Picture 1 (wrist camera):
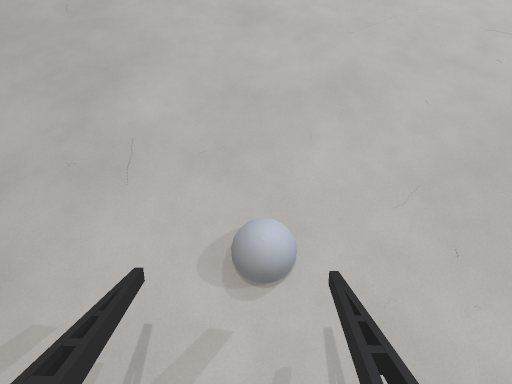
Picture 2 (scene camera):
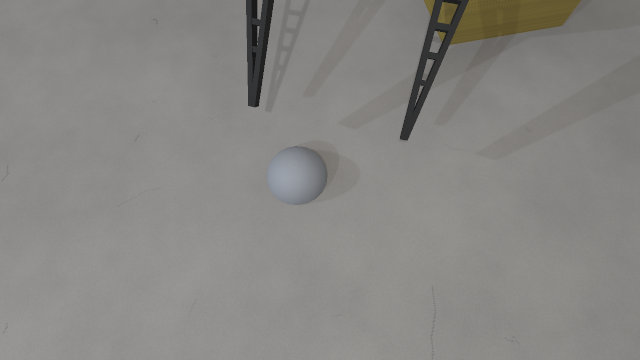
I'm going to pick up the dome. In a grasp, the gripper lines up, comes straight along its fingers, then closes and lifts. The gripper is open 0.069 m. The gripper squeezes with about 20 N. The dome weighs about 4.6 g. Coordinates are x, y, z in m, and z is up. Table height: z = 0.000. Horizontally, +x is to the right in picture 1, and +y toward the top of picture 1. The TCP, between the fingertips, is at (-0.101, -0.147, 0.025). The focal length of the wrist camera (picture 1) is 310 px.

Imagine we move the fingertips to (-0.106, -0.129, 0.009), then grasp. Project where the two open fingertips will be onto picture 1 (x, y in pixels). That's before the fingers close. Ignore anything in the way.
(150, 246) and (304, 248)

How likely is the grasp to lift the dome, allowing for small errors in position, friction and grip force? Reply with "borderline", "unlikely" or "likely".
borderline

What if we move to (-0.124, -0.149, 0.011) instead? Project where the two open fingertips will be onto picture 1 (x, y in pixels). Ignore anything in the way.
(97, 289) and (264, 292)

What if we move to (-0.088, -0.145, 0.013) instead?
(185, 277) and (353, 280)
